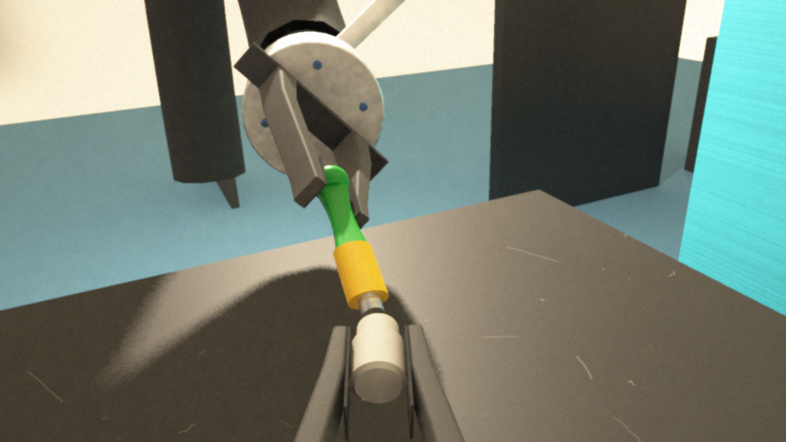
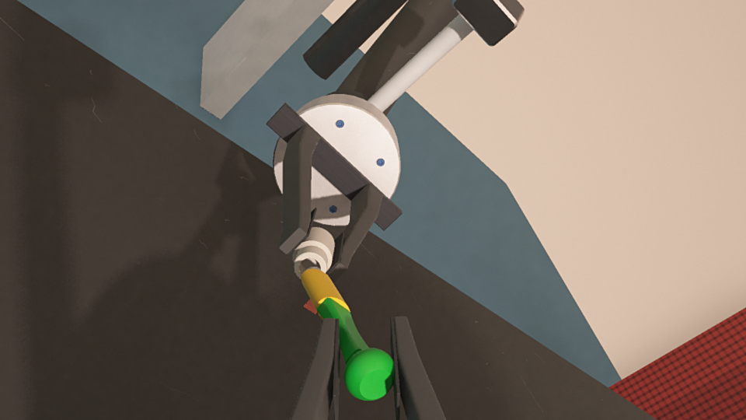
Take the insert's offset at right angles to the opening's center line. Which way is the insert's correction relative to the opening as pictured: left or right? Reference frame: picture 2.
Left
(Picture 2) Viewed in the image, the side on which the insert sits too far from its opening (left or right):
Right
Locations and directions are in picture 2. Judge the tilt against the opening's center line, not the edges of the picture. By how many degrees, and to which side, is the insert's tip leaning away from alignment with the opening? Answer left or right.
20 degrees, left
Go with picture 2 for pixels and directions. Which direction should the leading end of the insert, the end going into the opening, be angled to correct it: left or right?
right
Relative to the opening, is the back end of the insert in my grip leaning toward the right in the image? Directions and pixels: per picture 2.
Yes
